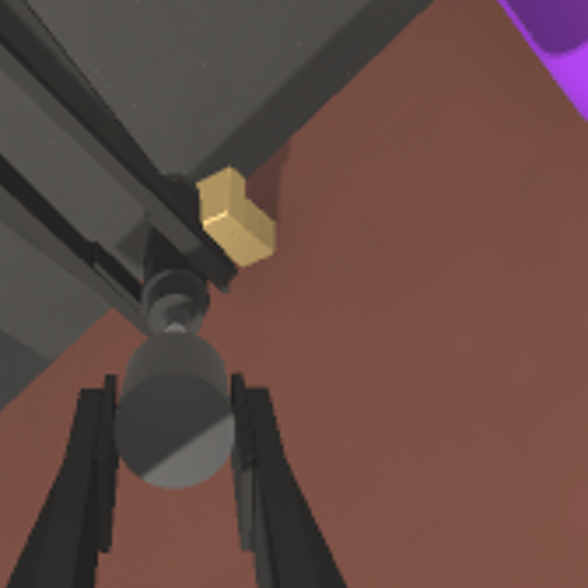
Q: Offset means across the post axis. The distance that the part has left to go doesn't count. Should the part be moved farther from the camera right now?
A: Yes
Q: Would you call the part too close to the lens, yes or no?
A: Yes
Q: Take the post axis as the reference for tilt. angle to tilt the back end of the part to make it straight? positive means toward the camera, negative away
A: -10°
